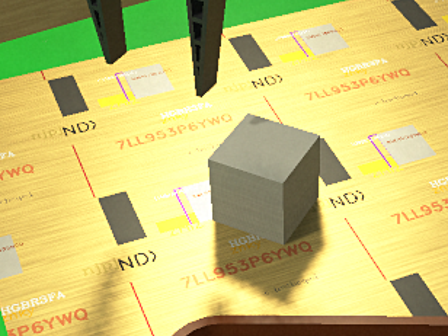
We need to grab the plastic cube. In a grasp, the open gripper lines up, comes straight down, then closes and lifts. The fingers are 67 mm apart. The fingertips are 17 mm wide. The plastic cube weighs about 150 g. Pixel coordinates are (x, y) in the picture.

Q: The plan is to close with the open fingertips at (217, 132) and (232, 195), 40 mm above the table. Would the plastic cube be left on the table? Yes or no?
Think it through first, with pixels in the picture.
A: Way in: clear.
The fingers overlap it by 15 mm from their tips.
They meet a corner or a slope.
That's too steep for friction to hold.
Answer: Yes
